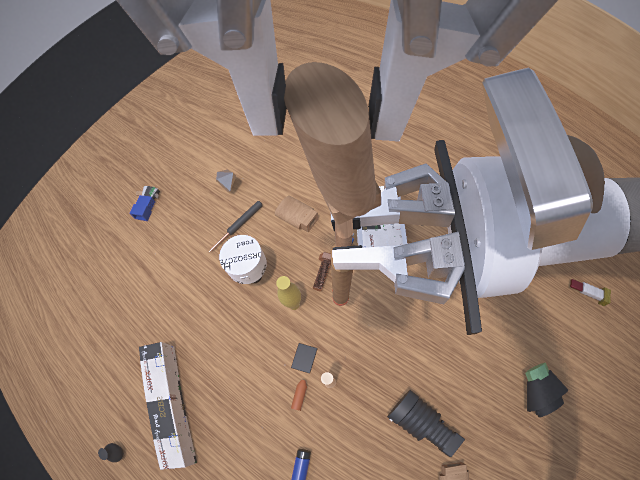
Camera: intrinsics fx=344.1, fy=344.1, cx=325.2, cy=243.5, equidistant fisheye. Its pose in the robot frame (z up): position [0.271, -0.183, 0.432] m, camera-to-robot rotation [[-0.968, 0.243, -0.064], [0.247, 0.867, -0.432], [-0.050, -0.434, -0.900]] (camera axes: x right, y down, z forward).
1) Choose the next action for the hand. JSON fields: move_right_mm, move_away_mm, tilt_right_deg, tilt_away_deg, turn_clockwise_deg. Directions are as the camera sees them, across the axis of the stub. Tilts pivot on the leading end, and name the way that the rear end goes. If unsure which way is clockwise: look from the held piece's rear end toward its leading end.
{"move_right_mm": -0.4, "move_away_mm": 5.9, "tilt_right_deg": 8, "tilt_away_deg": 1, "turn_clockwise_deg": 21}
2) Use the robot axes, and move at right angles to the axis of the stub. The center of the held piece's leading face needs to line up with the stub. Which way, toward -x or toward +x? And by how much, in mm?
-x, 1 mm
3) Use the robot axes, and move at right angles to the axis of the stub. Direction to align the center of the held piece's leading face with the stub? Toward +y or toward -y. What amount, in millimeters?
-y, 6 mm
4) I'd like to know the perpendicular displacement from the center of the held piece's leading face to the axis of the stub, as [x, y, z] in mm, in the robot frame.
[-1.5, -5.7, 0.4]
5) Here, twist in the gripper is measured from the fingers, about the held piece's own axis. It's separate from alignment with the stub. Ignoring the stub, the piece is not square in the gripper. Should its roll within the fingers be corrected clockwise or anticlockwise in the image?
Clockwise
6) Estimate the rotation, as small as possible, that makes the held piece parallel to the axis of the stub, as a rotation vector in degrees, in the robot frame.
[-2, -8, 1]
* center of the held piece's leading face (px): (346, 189)
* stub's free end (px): (344, 225)
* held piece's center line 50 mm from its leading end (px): (323, 98)
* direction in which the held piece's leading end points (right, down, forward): [0.17, 0.35, 0.92]
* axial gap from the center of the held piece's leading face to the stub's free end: 46 mm
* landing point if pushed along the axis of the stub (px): (344, 235)
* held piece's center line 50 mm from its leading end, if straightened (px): (350, 96)
